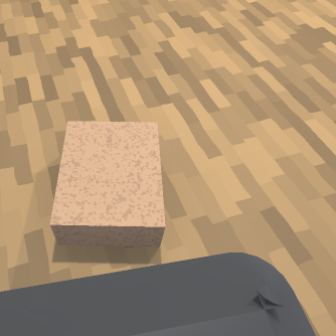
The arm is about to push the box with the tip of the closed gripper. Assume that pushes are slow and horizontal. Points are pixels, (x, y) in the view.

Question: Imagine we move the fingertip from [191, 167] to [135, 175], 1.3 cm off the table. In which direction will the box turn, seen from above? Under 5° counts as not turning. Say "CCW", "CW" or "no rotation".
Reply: no rotation
